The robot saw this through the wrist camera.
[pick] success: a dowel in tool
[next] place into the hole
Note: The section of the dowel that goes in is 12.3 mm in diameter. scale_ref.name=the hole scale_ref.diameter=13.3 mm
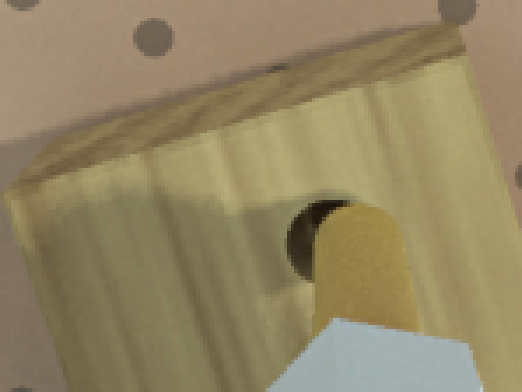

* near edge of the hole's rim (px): (336, 198)
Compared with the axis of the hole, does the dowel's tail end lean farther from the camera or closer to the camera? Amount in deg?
0°
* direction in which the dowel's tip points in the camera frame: [-0.09, -0.15, 0.99]
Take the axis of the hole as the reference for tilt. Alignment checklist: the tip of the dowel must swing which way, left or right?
right
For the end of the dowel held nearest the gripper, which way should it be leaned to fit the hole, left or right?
left
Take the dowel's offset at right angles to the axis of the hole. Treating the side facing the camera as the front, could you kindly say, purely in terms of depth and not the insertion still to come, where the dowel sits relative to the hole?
In front of it
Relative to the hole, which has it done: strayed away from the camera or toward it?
toward
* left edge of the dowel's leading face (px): (313, 244)
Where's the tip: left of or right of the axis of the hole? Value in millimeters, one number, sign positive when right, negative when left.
3.7
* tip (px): (359, 247)
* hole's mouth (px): (332, 243)
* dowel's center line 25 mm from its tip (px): (364, 305)
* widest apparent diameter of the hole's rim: 93 px
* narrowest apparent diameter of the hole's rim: 89 px
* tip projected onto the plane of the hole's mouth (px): (360, 225)
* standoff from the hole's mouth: 11.1 mm
